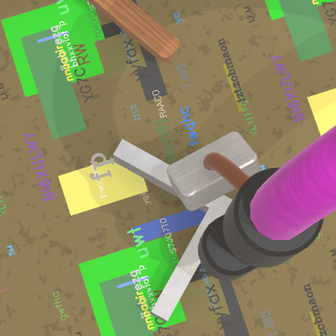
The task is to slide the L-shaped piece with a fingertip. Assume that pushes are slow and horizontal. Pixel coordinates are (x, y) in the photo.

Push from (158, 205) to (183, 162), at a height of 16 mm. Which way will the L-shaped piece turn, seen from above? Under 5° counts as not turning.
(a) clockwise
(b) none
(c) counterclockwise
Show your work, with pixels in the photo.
In the photo, it goes mostly up.
The center of mass is at (179, 221).
The push's line passes left of the center of mass.
Pushing up, left of the center of mass, turns it clockwise.
Answer: a
